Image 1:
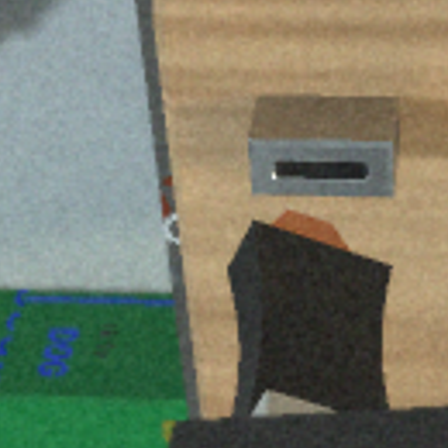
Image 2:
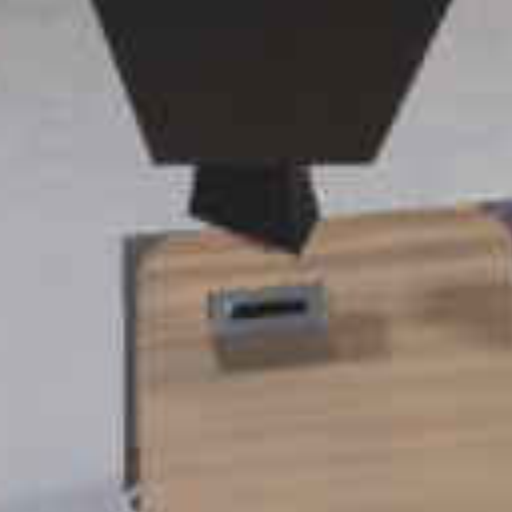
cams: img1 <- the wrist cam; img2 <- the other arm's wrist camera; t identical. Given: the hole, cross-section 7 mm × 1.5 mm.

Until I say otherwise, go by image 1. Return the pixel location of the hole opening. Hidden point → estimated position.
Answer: [320, 171]
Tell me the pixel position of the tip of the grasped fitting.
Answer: [308, 219]
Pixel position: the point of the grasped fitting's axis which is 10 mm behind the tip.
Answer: [309, 316]
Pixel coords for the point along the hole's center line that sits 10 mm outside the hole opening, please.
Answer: [306, 257]
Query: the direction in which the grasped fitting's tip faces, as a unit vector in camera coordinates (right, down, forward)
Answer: [0.04, -0.72, 0.69]
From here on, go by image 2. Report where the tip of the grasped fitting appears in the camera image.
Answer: [255, 246]
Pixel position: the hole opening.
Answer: [268, 308]
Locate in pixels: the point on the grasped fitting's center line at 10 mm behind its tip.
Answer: [252, 182]
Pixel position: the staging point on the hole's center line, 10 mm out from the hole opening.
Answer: [252, 248]
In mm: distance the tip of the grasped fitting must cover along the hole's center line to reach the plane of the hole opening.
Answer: 7.7 mm
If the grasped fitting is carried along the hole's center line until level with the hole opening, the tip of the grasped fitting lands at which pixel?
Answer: [267, 293]
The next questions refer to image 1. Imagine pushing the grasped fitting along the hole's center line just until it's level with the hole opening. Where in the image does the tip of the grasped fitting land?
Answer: [319, 154]
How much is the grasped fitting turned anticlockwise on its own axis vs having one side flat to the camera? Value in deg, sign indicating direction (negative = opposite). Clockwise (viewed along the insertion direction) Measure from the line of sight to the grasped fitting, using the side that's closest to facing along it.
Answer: -24
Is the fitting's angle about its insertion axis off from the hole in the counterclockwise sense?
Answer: No.
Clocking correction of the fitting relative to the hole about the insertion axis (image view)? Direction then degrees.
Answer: CCW 26 deg
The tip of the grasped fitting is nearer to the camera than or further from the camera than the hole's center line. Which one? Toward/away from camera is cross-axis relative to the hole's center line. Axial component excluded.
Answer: Nearer
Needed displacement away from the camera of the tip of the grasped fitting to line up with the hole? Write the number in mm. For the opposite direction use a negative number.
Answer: 1.6
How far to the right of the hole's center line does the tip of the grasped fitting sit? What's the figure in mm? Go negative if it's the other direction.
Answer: -0.3
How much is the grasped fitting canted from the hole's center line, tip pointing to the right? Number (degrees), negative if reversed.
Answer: -7
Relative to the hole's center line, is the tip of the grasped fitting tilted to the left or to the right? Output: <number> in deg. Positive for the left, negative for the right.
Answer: 7
